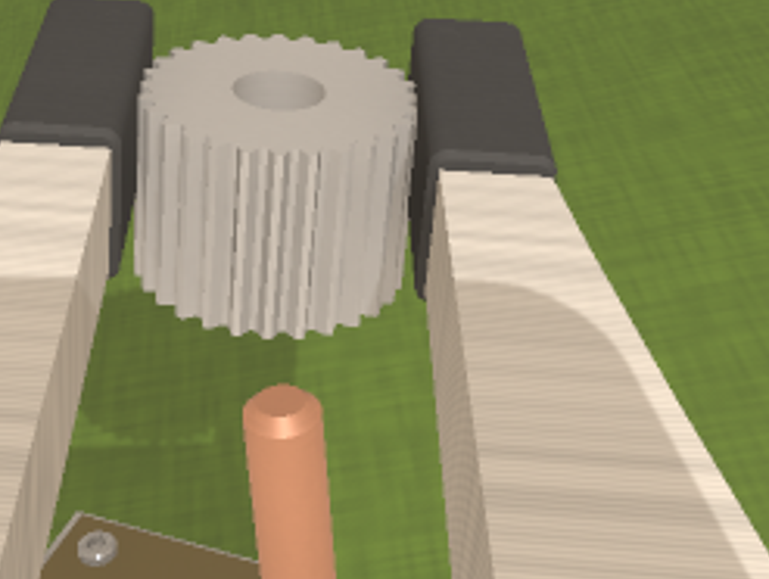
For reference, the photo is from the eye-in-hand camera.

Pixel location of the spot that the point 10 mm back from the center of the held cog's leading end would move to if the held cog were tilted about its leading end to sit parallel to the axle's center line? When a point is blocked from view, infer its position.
x=257, y=157
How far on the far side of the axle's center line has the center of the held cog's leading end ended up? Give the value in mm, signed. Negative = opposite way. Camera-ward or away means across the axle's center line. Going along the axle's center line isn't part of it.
1.2
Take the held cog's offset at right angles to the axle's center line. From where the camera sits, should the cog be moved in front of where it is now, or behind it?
in front
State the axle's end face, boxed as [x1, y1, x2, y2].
[255, 384, 306, 417]
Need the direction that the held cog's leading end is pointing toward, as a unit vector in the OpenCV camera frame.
[-0.03, 0.88, 0.47]
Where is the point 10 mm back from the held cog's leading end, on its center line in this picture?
x=274, y=154
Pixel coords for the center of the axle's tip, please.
x=280, y=400
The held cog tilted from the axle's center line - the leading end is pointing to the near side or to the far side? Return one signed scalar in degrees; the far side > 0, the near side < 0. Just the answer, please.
-3
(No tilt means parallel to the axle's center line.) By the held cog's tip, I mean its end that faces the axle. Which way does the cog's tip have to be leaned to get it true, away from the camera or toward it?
Away
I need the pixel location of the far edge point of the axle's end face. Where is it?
x=279, y=384
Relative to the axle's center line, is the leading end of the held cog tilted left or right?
left
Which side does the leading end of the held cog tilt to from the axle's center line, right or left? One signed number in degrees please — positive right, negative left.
-8
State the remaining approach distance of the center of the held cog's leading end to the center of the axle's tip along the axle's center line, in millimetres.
13.1 mm
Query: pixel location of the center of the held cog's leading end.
x=267, y=264
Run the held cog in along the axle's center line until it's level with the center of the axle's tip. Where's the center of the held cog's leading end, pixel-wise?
x=280, y=391
